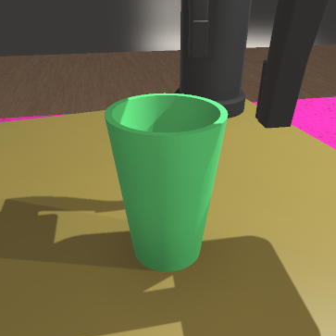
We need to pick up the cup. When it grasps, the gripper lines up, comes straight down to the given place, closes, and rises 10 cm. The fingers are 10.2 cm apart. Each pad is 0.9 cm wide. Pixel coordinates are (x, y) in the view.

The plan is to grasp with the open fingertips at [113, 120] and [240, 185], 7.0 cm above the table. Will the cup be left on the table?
No
